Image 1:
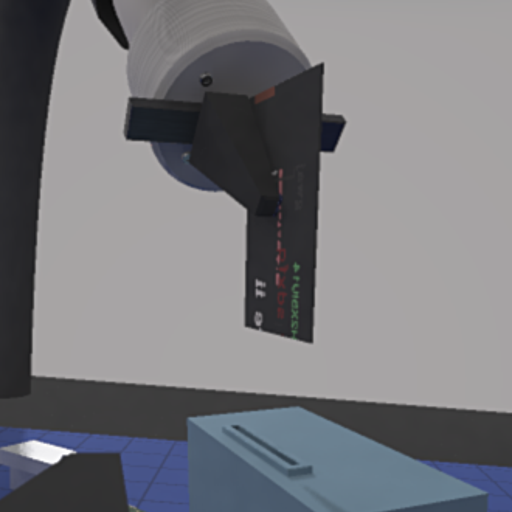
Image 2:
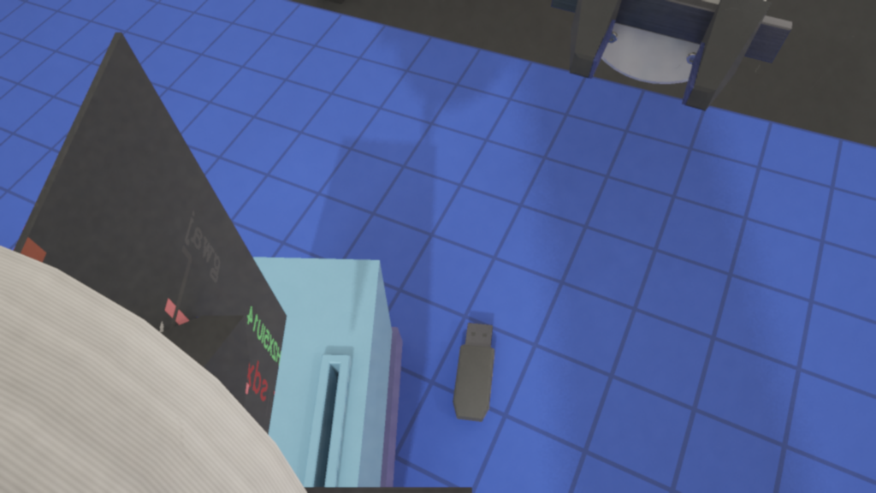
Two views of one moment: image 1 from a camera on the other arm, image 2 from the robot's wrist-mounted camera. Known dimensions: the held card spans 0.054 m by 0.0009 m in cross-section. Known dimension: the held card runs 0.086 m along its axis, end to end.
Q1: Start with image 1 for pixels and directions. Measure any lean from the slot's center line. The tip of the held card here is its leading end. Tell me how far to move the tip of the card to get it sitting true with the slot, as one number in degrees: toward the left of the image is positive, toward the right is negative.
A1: -1.6°
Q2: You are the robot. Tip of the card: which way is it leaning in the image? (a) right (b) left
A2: b
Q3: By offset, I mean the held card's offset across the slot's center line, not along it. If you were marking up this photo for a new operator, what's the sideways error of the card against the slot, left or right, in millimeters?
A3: Right, 4.7 mm
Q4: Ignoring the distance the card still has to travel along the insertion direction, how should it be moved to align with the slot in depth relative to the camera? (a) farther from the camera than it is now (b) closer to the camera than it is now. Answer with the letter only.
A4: b
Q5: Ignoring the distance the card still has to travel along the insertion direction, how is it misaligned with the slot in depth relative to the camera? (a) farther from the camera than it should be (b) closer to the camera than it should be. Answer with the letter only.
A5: a
